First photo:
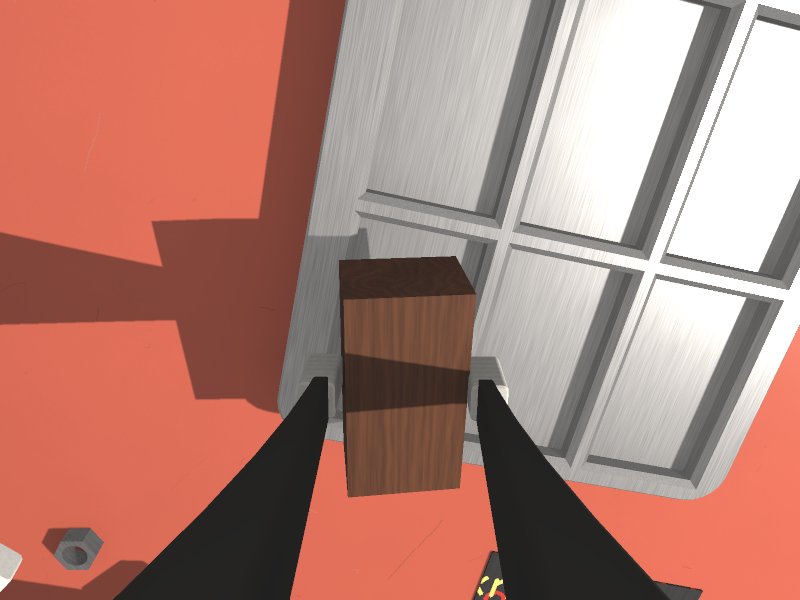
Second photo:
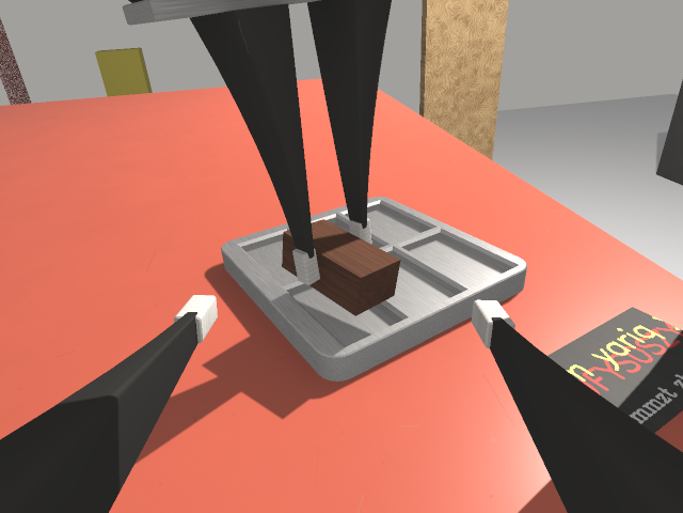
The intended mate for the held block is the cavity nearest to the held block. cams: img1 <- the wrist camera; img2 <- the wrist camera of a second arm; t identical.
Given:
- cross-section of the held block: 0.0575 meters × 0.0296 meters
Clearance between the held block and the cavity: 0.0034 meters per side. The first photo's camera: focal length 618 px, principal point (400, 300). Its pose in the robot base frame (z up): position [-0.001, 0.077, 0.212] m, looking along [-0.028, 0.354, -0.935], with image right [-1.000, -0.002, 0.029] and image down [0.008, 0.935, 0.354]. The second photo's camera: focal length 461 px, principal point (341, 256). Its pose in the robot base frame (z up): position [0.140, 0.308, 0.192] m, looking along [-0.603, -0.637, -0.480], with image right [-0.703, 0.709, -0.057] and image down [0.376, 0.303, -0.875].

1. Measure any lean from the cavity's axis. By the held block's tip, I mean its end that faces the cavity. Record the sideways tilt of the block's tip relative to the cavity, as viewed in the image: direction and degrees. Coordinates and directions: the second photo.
Left, 9°
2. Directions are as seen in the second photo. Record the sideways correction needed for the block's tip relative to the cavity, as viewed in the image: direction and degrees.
Right, 9°
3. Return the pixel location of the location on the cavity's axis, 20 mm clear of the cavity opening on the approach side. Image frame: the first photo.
(402, 368)
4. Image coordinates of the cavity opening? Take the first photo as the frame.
(400, 336)
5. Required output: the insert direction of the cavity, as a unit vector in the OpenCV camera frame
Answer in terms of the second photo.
[0.06, 0.88, 0.48]
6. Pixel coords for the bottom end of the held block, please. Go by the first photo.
(395, 355)
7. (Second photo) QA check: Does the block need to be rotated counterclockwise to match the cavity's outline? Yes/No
No
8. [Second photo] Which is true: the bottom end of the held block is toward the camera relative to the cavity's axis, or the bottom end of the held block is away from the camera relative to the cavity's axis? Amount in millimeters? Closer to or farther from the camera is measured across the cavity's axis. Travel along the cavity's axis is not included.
toward, 0.6 mm
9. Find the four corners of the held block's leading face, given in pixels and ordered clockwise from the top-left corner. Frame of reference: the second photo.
(281, 267), (320, 252), (394, 295), (355, 316)
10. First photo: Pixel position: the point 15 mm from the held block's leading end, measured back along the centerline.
(403, 386)
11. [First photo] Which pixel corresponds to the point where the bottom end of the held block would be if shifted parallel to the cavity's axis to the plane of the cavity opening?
(394, 334)
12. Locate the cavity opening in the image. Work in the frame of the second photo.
(340, 301)
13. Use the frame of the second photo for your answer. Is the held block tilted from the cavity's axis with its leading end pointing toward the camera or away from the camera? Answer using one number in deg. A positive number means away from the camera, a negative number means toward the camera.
1
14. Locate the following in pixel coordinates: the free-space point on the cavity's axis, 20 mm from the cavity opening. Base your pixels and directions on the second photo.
(338, 270)
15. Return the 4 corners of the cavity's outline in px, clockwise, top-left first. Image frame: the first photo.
(360, 218), (489, 245), (435, 439), (320, 419)
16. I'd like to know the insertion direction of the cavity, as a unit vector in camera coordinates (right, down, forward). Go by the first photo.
[-0.03, -0.35, 0.93]
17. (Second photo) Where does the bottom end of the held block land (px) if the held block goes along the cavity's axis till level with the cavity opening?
(337, 302)
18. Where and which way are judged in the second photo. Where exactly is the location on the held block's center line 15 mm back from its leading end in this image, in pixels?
(338, 256)
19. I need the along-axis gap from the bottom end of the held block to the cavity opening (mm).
13.8 mm
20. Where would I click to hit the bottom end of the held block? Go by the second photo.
(336, 281)
